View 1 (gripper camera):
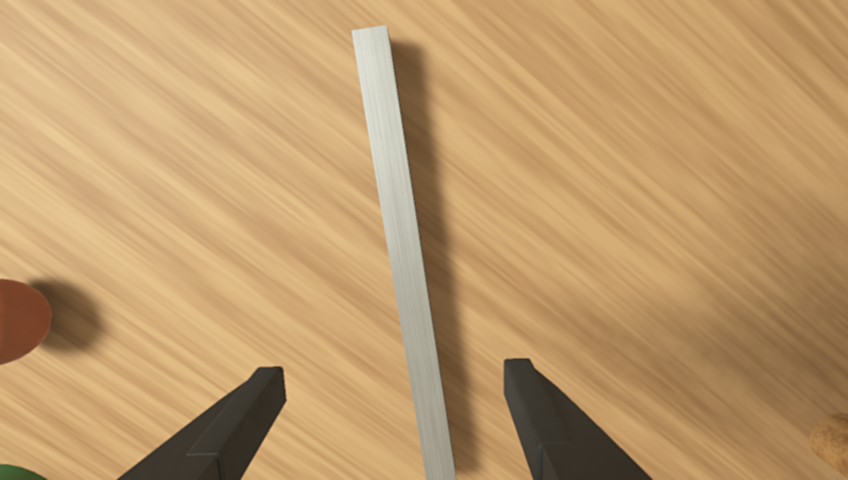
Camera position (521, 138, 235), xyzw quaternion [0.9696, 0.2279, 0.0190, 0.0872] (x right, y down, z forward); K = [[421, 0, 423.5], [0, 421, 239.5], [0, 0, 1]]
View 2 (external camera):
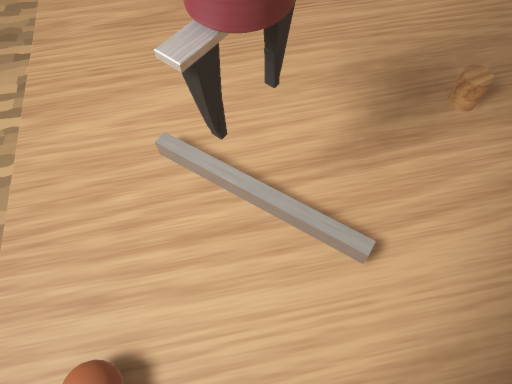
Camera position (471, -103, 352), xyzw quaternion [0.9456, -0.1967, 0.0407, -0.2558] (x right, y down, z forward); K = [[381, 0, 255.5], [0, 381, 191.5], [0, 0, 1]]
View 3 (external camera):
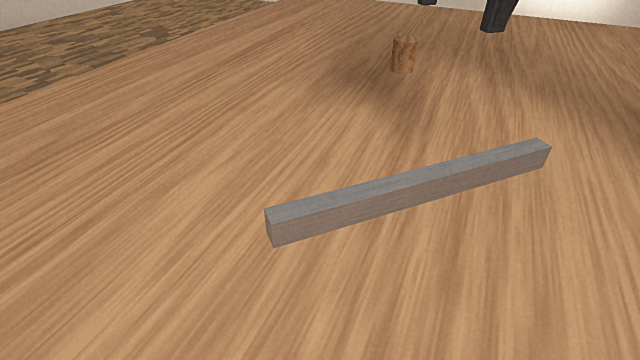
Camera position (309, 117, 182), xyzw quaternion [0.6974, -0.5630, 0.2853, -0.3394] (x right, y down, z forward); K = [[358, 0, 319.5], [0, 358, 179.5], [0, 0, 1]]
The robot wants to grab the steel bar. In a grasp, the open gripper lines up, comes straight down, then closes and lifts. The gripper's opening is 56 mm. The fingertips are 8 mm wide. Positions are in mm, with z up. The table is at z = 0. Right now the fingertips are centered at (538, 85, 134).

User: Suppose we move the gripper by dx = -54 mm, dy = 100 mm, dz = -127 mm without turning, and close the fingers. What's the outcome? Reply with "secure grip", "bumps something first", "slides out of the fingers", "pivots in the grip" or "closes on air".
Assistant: pivots in the grip

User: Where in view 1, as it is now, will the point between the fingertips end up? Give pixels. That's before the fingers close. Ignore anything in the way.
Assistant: (401, 45)

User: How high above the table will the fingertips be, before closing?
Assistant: 8 mm

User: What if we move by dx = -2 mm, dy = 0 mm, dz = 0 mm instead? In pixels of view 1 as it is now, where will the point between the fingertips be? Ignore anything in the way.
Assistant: (387, 377)

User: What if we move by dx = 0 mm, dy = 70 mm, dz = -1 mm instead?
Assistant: (525, 129)

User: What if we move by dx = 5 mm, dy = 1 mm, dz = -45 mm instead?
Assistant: (415, 321)

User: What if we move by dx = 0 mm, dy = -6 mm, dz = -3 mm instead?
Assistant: (384, 393)

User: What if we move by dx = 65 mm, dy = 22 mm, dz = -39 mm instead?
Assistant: (596, 349)

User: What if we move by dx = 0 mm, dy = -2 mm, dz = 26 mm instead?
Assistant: (380, 455)

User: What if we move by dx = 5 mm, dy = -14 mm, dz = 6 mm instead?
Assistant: (386, 448)

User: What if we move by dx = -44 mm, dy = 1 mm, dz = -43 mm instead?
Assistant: (291, 264)
